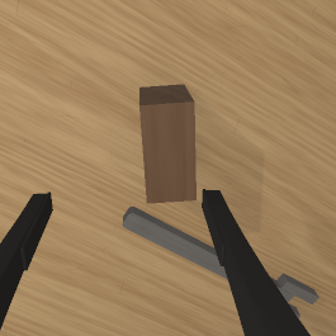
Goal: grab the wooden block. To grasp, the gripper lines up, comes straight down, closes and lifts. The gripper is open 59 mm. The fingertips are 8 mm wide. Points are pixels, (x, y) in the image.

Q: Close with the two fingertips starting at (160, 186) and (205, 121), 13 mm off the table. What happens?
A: It slips out as the fingers close.
